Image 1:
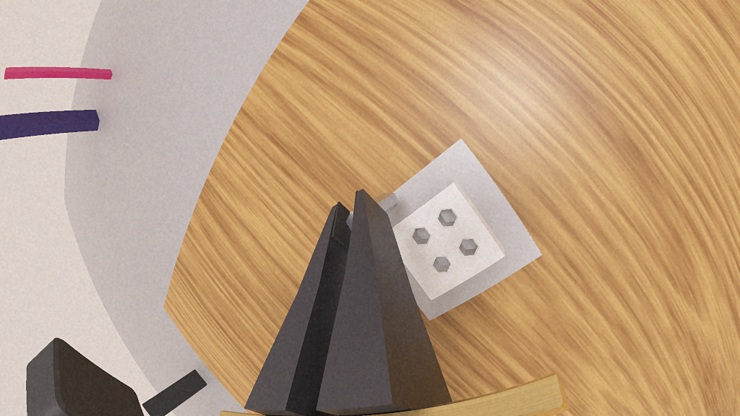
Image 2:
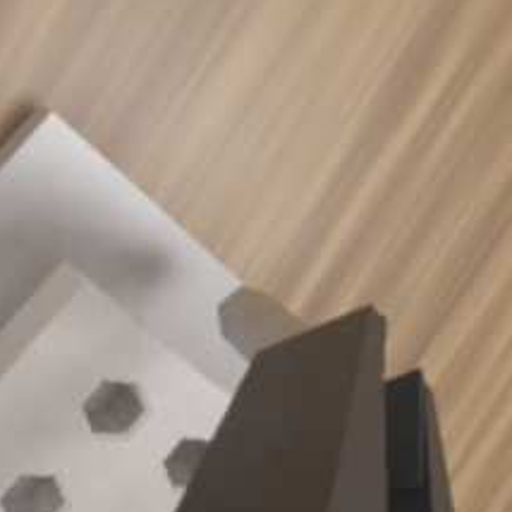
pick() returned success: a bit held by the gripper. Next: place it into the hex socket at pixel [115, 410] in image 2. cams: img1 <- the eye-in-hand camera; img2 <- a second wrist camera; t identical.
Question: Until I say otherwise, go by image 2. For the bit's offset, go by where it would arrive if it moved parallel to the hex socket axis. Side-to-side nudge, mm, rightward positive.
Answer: -19.9 mm

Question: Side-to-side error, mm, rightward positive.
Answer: 19.9 mm

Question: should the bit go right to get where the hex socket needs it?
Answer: no

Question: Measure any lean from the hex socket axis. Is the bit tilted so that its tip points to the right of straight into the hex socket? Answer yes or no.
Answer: yes

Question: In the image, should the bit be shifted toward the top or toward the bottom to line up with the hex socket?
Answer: Toward the bottom

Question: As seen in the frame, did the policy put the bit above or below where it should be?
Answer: Above

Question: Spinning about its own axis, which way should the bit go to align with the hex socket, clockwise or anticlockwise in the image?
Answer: It should go anticlockwise.

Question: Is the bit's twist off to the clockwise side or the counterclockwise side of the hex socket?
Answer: clockwise

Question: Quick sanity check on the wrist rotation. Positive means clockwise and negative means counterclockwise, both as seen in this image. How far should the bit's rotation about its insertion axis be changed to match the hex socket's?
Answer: -8.7°
